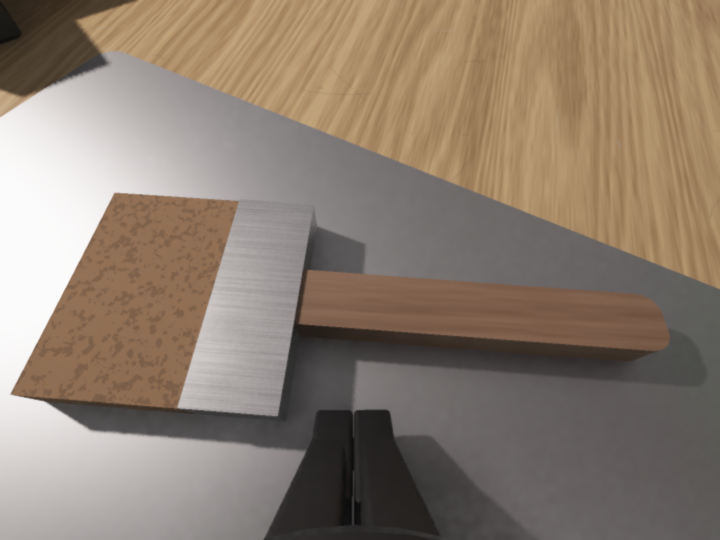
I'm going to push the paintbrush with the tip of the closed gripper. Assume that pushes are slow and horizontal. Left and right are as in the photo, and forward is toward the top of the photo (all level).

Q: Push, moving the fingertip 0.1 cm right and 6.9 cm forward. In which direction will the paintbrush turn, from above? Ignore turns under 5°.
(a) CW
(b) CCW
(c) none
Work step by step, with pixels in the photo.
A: The push goes from (353, 423) to (359, 217).
In the photo, it goes mostly up.
The center of mass is at (284, 301).
The push's line passes right of the center of mass.
Pushing up, right of the center of mass, turns it counterclockwise.
Answer: b
